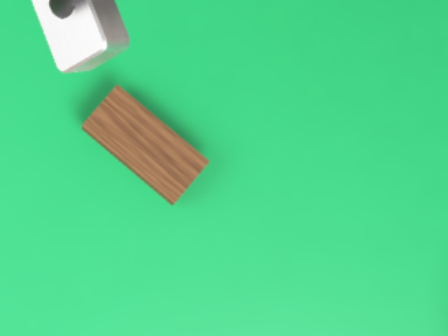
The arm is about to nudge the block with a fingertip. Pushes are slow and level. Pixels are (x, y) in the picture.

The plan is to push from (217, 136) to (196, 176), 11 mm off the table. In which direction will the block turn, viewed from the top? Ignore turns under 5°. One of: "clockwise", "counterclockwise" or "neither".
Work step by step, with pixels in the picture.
In the picture, it goes mostly down.
The center of mass is at (144, 145).
The push's line passes right of the center of mass.
Pushing down, right of the center of mass, turns it clockwise.
Answer: clockwise
